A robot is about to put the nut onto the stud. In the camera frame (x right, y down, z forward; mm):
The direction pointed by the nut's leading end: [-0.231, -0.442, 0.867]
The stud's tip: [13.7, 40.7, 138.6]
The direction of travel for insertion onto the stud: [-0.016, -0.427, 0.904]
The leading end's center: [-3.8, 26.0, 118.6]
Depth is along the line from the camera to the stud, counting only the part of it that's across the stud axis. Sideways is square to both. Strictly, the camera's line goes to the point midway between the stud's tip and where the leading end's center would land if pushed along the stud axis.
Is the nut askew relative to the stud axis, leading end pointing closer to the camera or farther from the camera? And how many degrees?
Closer, 3°

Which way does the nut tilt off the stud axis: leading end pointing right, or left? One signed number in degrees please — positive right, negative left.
-12

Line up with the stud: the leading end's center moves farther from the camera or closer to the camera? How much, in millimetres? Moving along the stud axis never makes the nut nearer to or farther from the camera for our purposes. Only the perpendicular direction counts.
Farther, 23.1 mm

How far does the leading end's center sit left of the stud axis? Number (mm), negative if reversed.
15.9
